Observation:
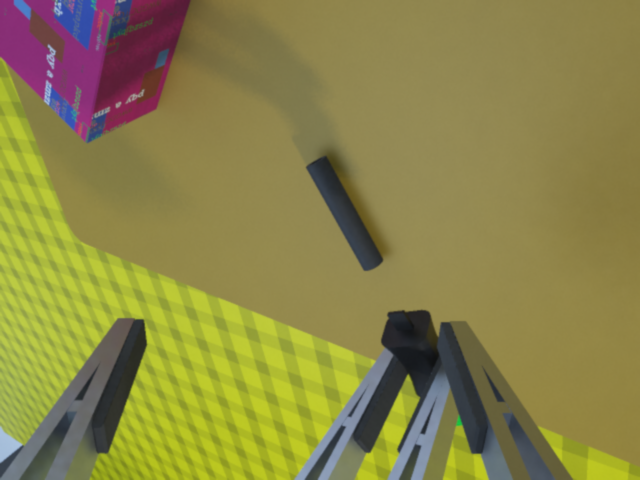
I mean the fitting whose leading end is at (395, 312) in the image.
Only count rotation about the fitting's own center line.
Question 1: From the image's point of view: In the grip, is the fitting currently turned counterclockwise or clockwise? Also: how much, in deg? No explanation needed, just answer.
Counterclockwise, 13.0 deg
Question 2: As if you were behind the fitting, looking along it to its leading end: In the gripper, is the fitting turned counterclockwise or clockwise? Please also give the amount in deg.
Clockwise, 13.0 deg
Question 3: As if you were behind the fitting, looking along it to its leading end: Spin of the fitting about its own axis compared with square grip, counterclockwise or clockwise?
Clockwise
